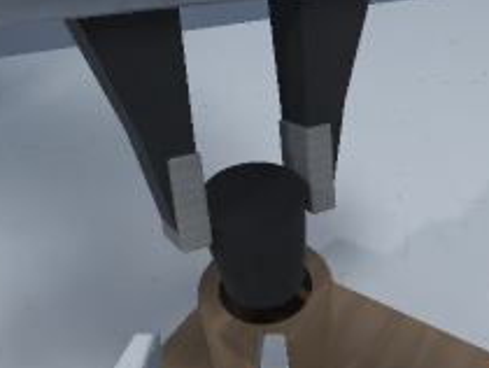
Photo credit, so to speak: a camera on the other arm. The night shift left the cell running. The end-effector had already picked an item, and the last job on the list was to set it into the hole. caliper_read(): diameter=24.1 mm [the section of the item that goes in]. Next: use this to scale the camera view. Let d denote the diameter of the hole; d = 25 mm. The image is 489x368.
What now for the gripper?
It's lined up and straight, so guide it straight in.
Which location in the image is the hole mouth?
(265, 285)
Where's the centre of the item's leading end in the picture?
(264, 277)
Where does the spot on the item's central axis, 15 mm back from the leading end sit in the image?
(257, 237)
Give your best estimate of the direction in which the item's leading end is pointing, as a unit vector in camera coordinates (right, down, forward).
[0.08, 0.78, 0.63]
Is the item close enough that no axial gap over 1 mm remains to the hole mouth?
No
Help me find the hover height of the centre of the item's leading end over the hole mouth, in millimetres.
3.4
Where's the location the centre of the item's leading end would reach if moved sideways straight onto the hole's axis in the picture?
(264, 277)
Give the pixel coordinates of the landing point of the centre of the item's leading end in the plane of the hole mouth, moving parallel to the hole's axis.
(265, 285)
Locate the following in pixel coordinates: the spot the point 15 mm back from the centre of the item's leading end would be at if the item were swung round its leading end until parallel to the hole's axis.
(259, 237)
